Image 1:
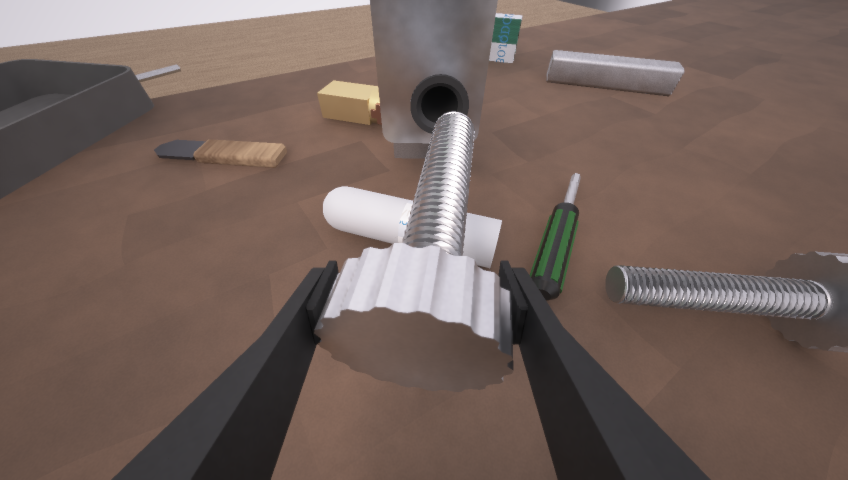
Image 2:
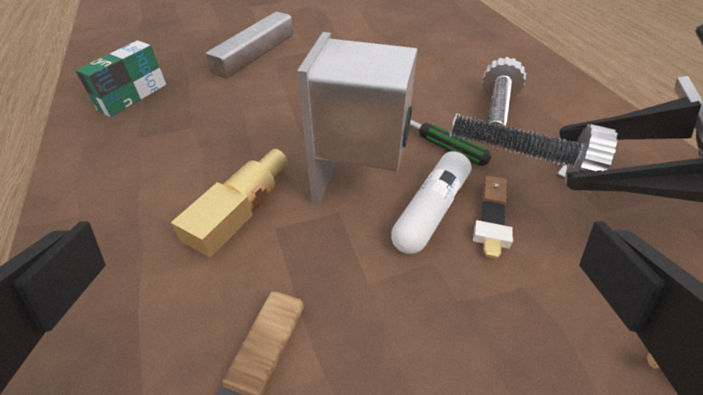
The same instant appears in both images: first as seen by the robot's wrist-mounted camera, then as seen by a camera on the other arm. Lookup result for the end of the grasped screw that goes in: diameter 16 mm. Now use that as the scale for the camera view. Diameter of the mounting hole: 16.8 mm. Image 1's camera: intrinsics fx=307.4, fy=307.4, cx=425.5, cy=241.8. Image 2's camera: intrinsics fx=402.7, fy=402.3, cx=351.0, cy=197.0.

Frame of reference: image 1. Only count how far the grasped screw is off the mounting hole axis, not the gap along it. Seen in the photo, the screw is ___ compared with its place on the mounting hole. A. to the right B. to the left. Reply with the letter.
A

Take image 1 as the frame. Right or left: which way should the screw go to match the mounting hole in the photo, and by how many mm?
Left, 5.0 mm

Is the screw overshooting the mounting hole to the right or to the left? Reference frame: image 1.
right

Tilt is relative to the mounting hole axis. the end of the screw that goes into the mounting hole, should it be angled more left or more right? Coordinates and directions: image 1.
left

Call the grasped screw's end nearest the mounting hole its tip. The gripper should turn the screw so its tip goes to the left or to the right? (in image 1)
So the tip goes to the left.

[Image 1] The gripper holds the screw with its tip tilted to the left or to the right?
The tip is tilted to the right.

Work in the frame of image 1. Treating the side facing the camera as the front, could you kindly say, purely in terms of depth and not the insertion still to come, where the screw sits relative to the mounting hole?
In front of it
